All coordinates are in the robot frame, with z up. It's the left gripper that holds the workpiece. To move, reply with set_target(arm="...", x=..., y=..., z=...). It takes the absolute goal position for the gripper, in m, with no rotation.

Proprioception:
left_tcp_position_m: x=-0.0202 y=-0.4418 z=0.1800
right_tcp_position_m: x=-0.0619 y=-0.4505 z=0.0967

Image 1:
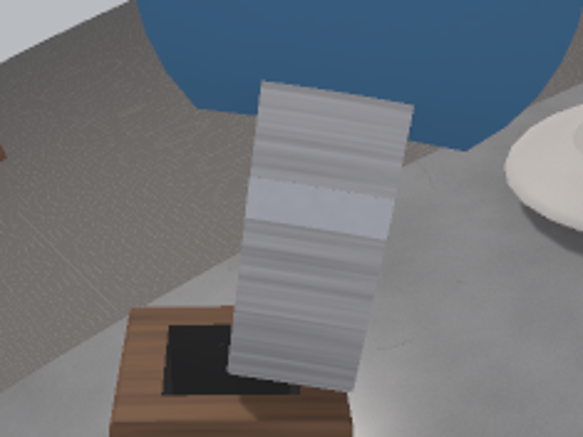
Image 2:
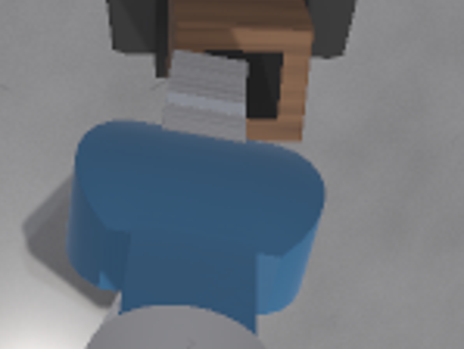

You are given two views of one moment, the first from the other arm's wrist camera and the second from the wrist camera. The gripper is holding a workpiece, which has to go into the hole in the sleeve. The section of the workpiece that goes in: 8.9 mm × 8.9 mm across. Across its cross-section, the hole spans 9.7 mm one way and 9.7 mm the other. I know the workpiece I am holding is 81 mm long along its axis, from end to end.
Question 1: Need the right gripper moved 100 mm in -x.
set_target(arm="right", x=-0.1619, y=-0.4505, z=0.0967)
